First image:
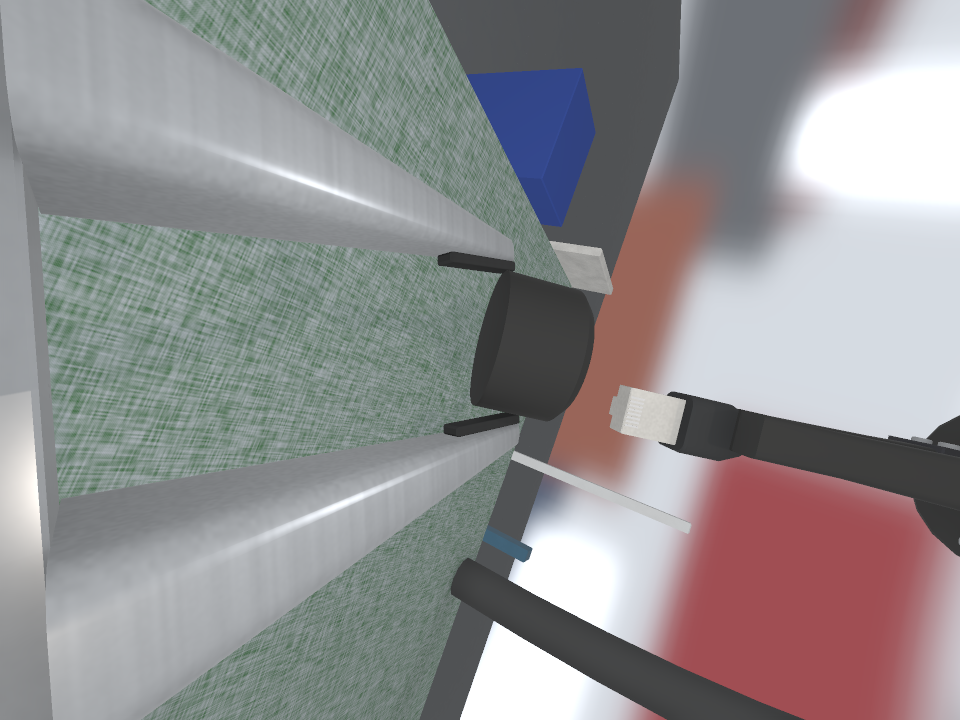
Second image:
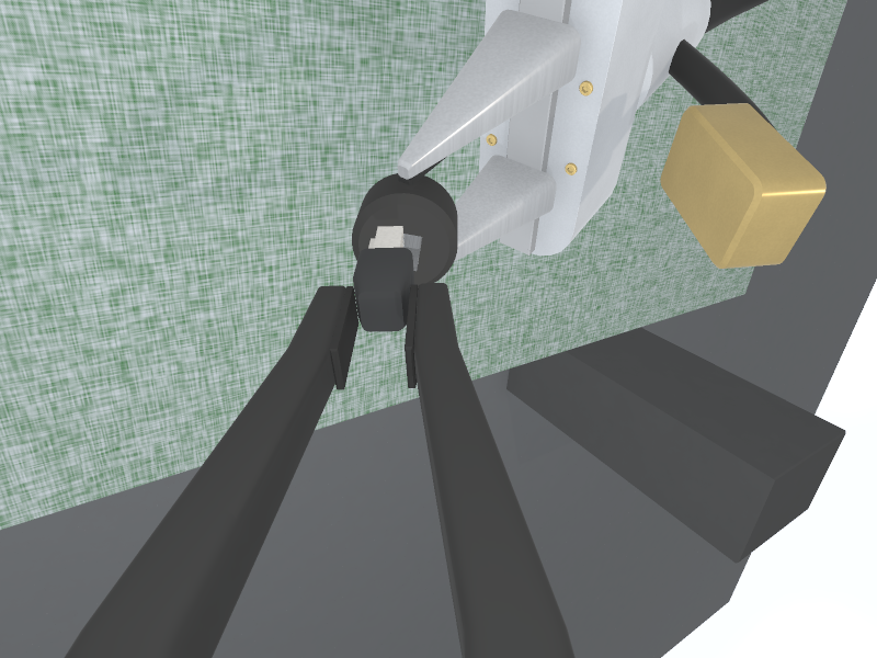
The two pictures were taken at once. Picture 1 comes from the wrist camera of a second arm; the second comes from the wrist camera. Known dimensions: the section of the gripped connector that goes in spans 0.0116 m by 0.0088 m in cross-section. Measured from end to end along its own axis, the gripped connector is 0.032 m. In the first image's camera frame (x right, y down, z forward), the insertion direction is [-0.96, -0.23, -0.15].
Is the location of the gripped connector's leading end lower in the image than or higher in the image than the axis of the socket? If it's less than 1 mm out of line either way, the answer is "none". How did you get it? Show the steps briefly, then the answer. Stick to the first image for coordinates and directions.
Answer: Leading end at (620, 408), socket at (570, 351)
Gap along the axis ≈ 17.1 mm
Pushed straight in, it lands at (556, 393)
Its miss has a component of 44.0 px down in the image
Scale that way ≈ 4.11 px/mm
Offset = 44.0 / 4.11 = 10.7 mm
Answer: lower

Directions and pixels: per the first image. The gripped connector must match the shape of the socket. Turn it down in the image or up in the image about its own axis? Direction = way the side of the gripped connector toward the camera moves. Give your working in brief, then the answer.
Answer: Across its leading end, its midline runs from (614, 430) to (625, 385)
Matched to the socket, that would run from (616, 430) to (623, 385)
So it's rolled about 12° down in the image
Answer: up

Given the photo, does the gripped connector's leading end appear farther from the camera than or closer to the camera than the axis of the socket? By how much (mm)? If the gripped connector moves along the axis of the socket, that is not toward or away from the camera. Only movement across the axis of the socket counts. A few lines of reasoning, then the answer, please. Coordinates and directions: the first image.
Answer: The first image: leading end at (620, 408), socket at (570, 351)
The second image: leading end at (392, 245), socket at (408, 252)
Let g be the gap along the axis, d the offset away from the first image's camera, and s the offset downward in the first image
s ≈ 10.7 mm
In the first image it looks 15.4 mm out along the axis: 0.94 g - 0.35 d + 0.02 s = 15.4
In the second image it looks -4.5 mm across the axis (right is positive): -0.98 d - 0.2 s = -4.5
Solving: g = 17.1 mm, d = 2.4 mm
Answer: 2.4 mm farther

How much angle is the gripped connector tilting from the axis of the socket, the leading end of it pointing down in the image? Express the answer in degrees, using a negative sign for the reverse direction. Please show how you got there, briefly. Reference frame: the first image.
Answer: Leading end at (620, 408)
30 mm back along its center line: (725, 432)
If it were straight, that would be at (723, 432)
The difference has a component of 0.8 px up in the image
At about 3.8 px/mm, that's 0.8 / 3.8 = 0.2 mm
Its back end leans asin(0.2 / 30) = 0° that way
Answer: 0

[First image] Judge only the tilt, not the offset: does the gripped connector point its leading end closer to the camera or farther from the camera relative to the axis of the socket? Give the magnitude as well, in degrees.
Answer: 1° farther
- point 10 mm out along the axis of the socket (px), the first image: (608, 361)
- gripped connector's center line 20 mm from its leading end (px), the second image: (386, 283)
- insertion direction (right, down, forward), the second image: [0.03, -0.57, 0.82]
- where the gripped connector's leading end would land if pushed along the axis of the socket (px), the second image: (398, 219)
